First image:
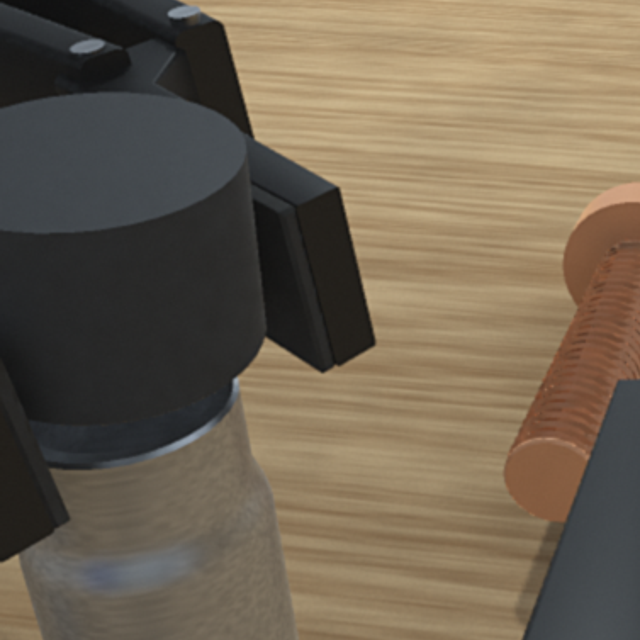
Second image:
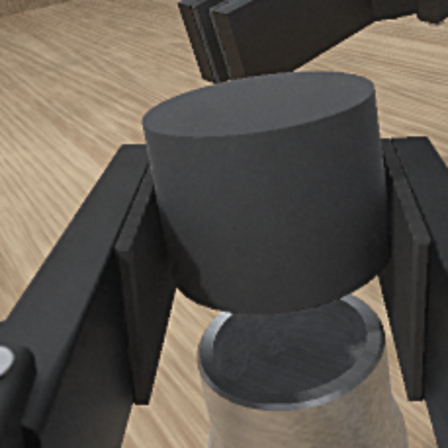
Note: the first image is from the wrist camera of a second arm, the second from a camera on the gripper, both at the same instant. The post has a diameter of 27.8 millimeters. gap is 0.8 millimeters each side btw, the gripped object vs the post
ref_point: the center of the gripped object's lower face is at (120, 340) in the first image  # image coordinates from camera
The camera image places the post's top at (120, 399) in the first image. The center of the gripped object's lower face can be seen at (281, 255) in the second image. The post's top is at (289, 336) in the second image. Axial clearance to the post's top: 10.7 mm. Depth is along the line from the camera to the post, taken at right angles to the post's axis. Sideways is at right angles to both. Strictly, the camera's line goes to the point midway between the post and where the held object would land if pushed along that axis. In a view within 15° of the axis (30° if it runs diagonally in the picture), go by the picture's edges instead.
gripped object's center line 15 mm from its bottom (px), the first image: (100, 230)
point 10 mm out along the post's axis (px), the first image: (103, 329)
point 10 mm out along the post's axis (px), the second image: (279, 279)
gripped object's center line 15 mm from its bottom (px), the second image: (267, 160)
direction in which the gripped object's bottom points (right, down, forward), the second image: [0.15, 0.96, 0.24]
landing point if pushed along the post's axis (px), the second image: (291, 315)
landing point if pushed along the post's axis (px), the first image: (137, 416)

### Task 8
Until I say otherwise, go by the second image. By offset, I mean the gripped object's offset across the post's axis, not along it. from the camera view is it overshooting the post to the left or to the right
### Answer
to the right

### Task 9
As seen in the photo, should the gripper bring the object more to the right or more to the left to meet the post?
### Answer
It should bring it more to the left.

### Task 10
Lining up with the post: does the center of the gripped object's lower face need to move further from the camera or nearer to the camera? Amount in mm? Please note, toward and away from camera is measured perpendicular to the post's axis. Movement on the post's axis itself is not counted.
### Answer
5.0 mm nearer

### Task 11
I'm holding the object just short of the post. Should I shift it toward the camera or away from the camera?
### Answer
I should shift it toward the camera.

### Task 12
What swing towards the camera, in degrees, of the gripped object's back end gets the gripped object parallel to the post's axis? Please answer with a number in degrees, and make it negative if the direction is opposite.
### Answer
+5

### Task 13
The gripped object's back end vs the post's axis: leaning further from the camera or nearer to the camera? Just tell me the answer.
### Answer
further
